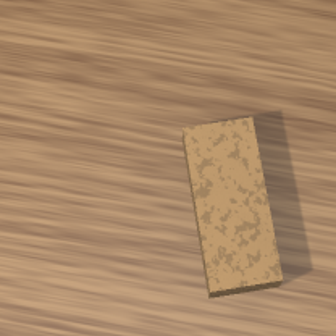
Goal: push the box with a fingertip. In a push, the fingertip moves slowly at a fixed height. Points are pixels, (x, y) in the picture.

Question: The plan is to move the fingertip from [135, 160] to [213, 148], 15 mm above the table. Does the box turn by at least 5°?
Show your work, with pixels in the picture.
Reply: In the picture, it goes mostly right.
The center of mass is at [230, 207].
The push's line passes above the center of mass.
Pushing right, above the center of mass, turns it clockwise.
Answer: Yes
